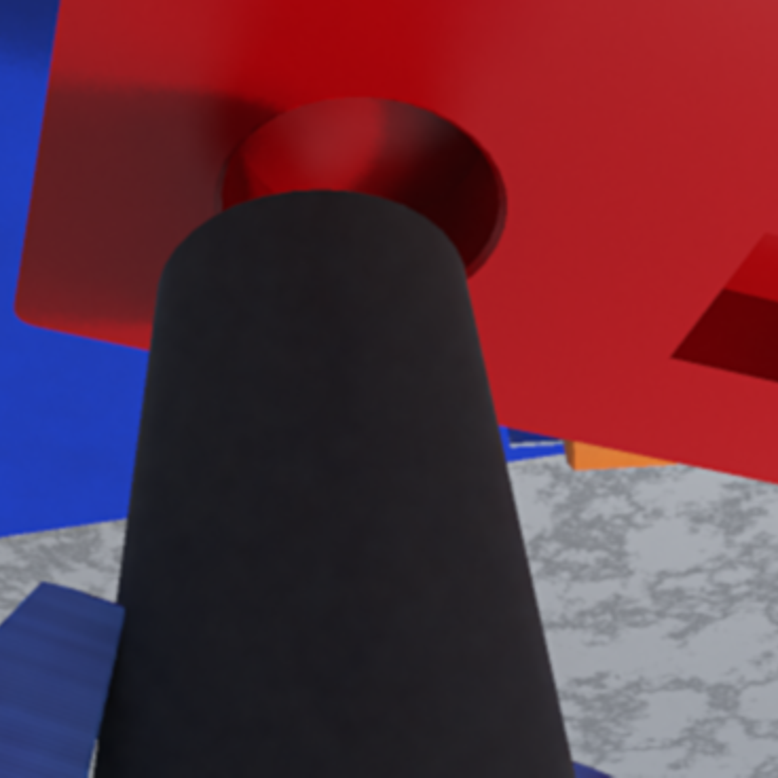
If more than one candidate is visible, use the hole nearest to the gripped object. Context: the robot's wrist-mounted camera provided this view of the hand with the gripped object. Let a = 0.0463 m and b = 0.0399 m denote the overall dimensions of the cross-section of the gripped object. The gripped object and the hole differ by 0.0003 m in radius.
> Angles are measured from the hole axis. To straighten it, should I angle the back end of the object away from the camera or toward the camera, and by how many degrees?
Toward the camera, 2 degrees

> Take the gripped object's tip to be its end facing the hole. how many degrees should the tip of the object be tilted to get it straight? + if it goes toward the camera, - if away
-2°

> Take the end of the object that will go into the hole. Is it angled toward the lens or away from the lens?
Toward the lens

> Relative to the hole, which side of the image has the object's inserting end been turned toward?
Left

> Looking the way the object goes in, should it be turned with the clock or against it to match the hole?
Against it

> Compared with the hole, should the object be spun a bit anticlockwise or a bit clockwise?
anticlockwise

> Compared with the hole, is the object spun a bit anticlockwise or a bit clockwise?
clockwise

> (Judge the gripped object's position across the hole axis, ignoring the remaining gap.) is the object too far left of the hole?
yes

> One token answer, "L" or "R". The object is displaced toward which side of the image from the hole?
L

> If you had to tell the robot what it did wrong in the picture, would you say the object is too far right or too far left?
I'd say it's too far left.
